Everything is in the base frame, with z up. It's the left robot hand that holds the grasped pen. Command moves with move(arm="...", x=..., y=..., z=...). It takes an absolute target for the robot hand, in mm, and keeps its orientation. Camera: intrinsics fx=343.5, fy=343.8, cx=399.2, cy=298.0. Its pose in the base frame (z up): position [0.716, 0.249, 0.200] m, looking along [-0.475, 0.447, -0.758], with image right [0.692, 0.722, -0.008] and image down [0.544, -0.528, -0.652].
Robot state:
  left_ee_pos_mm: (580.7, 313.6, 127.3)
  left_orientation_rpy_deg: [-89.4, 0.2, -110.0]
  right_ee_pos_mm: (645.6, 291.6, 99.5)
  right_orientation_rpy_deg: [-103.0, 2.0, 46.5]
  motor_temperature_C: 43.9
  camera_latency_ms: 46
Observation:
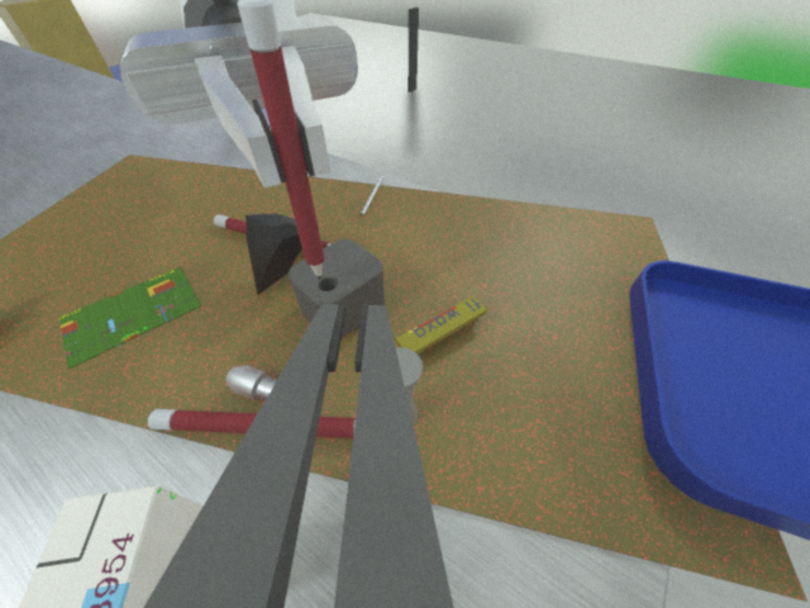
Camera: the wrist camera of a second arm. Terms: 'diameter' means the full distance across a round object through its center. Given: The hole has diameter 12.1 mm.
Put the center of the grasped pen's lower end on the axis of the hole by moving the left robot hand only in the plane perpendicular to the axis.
move(arm="left", x=582.2, y=317.0, z=127.3)

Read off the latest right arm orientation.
[-103.0, 2.0, 46.5]

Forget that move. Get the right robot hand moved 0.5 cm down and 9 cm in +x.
move(arm="right", x=735.6, y=291.6, z=94.5)
